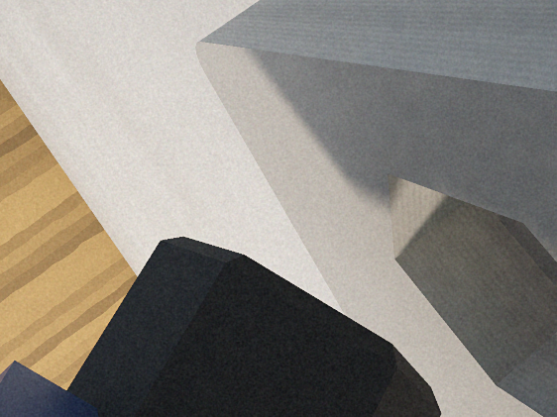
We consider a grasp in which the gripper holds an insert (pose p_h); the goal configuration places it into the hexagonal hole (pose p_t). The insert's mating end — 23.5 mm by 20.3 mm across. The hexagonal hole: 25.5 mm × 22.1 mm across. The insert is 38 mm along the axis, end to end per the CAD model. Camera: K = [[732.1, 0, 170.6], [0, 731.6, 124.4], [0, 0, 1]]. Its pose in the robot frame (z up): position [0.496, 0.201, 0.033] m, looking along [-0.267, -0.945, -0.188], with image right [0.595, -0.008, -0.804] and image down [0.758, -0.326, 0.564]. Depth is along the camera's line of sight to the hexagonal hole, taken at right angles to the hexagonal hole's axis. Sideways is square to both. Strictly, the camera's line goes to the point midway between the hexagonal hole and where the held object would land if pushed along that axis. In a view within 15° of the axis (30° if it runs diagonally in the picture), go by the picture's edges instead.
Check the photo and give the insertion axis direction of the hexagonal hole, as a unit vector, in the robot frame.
[0.00, 0.00, -1.00]

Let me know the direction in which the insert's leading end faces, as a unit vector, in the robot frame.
[-0.37, 0.04, -0.93]

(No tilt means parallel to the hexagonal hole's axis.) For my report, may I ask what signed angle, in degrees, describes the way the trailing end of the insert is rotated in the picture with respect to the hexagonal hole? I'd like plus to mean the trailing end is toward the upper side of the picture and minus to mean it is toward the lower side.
-21°

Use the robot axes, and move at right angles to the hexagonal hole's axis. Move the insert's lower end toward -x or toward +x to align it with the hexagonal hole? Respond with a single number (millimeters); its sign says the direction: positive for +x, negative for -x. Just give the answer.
8.9

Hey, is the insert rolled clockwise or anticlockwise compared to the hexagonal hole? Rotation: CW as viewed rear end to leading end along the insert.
anticlockwise

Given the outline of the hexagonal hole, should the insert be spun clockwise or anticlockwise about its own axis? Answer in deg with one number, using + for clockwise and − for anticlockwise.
6

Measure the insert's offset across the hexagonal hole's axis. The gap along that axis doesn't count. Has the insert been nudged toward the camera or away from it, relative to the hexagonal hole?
Away from it

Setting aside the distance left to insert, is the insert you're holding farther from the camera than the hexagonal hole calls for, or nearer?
Farther
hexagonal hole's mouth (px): (507, 319)
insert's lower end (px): (302, 308)
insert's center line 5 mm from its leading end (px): (268, 368)
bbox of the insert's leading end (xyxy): [190, 238, 426, 382]
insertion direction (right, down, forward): [0.80, -0.56, 0.19]
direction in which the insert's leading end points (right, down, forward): [0.53, -0.82, 0.23]
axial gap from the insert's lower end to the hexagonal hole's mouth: 10.4 mm
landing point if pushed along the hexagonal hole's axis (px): (406, 225)
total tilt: 22°
